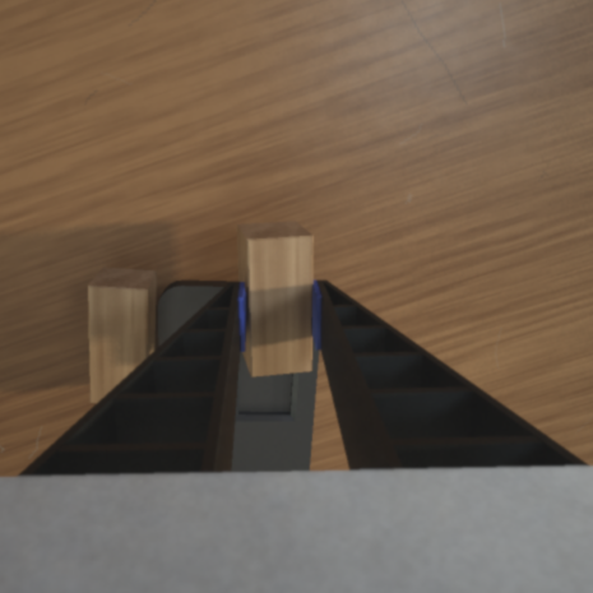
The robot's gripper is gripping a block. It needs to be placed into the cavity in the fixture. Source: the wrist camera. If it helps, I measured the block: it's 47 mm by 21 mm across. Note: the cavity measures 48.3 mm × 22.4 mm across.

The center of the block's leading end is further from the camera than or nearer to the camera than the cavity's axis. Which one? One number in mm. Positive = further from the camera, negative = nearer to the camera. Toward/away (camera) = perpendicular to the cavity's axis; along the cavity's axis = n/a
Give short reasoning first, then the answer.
Leading end at (267, 286), cavity at (267, 365)
Gap along the axis ≈ 13.3 mm
Pushed straight in, it lands at (265, 276)
Its miss has a component of 88.6 px nearer to the camera
Scale that way ≈ 2.33 px/mm
Offset = 88.6 / 2.33 = 38.0 mm
=> -38.0
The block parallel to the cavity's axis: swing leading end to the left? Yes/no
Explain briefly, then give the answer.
Leading end at (267, 286)
20 mm back along its center line: (278, 303)
If it were straight, that would be at (270, 303)
The difference has a component of 7.0 px to the right
At about 3.01 px/mm, that's 7.0 / 3.01 = 2.3 mm
Its rear end leans asin(2.3 / 20) = 7° that way, so its leading end points to the left
=> No
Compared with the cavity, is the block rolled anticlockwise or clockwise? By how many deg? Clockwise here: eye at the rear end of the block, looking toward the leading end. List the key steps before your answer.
Across its leading end, its midline runs from (240, 288) to (293, 284)
Matched to the cavity, that would run from (240, 286) to (293, 285)
So it's rolled about 4° anticlockwise
=> Anticlockwise, 4 deg
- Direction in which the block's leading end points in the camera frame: [-0.17, -0.33, 0.93]
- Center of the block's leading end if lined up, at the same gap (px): (269, 380)
